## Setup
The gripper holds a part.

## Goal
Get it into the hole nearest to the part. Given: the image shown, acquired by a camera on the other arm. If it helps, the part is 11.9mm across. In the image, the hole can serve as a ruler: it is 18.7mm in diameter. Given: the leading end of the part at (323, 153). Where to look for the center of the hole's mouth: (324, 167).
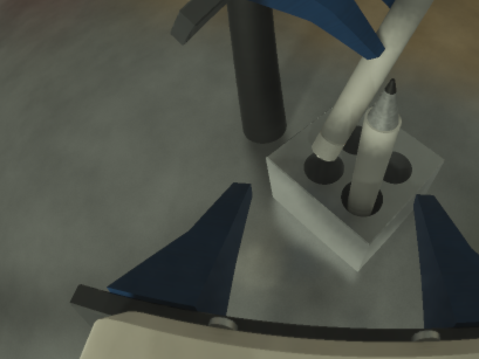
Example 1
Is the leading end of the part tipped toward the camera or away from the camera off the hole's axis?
toward
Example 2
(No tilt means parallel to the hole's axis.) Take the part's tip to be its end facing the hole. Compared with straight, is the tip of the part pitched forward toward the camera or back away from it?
The tip is pitched forward toward the camera.
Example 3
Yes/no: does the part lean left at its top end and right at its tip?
no
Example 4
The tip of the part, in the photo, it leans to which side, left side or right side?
left
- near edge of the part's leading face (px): (324, 160)
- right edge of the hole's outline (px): (344, 168)
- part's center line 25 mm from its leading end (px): (350, 106)
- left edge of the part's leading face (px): (312, 149)
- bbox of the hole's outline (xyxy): [303, 151, 344, 184]
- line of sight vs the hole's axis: 34°
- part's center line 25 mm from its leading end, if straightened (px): (325, 114)
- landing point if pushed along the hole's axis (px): (322, 167)
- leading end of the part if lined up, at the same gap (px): (325, 153)
